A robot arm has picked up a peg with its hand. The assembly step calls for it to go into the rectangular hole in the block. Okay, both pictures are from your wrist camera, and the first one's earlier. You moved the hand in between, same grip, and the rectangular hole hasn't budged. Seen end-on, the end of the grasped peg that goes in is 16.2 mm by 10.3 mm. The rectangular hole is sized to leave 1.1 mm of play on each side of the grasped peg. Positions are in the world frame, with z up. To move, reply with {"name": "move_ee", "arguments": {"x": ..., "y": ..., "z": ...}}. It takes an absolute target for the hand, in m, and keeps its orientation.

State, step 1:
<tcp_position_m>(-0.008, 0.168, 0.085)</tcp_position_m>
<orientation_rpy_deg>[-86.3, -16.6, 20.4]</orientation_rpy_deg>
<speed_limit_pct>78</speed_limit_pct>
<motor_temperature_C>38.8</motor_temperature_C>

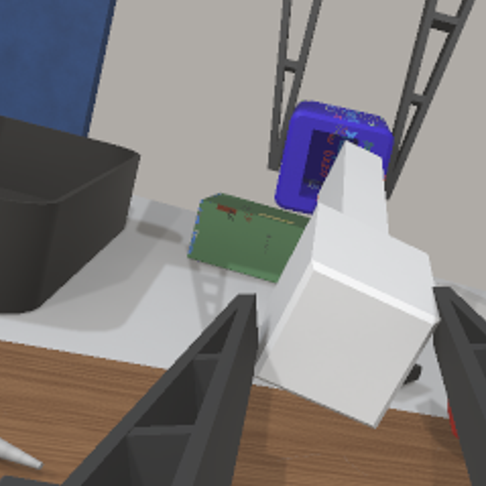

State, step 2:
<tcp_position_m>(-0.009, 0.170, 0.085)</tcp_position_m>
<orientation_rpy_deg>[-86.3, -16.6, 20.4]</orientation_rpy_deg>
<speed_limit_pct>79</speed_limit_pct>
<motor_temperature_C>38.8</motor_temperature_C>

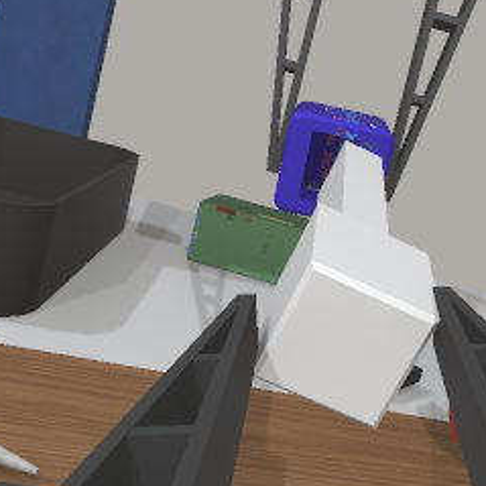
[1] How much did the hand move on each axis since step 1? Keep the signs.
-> (-0.001, 0.002, 0.000)
